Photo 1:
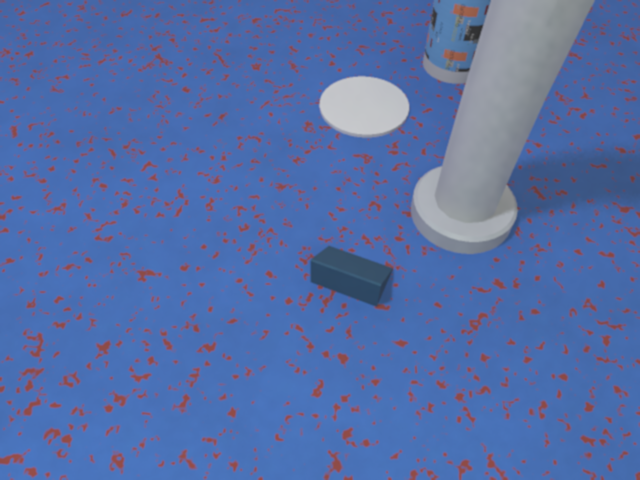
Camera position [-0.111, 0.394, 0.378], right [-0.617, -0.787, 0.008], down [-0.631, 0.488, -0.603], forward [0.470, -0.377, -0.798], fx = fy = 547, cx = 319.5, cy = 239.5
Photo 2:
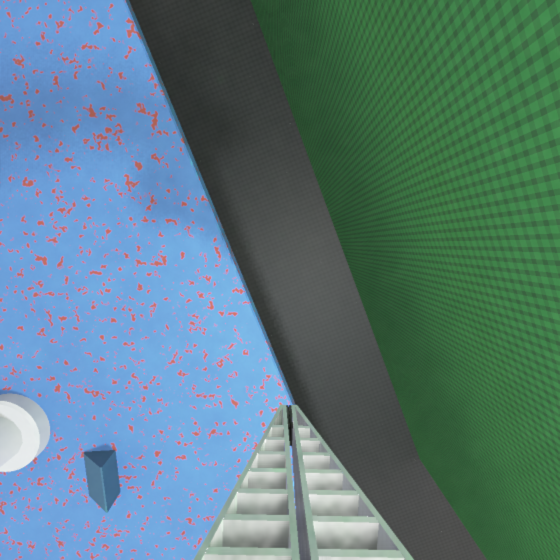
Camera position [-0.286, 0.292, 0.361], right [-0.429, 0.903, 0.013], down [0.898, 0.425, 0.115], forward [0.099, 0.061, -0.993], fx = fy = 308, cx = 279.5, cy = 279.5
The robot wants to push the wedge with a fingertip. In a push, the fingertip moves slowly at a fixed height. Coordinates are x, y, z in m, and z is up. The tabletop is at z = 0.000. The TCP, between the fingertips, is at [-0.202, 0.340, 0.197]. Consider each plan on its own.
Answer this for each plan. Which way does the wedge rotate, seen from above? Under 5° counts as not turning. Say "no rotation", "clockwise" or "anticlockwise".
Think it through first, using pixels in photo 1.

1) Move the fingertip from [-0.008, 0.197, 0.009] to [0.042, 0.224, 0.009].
Center of mass: [350, 273]
Path: [435, 320] to [365, 294]
Looking along the push, its line passes 0.012 m left of the center of mass.
Pushing on the left turns it clockwise.
Answer: clockwise

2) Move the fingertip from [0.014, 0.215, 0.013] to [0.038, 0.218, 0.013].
Center of mass: [350, 273]
Path: [398, 310] to [374, 291]
The line of the push goes through the center of mass.
That leaves almost no lever to turn it.
Answer: no rotation

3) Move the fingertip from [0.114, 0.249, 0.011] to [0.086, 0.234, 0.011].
Center of mass: [350, 273]
Path: [285, 250] to [321, 263]
The line of the push goes through the center of mass.
That leaves almost no lever to turn it.
Answer: no rotation

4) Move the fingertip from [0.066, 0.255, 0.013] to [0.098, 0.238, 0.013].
Center of mass: [350, 273]
Path: [315, 292] to [308, 254]
Looking along the push, its line passes 0.031 m left of the center of mass.
Pushing on the left turns it clockwise.
Answer: clockwise

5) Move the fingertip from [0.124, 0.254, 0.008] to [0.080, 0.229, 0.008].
Center of mass: [350, 273]
Path: [273, 248] to [330, 267]
Looking along the push, its line passes 0.002 m left of the center of mass.
That leaves almost no lever to turn it.
Answer: no rotation
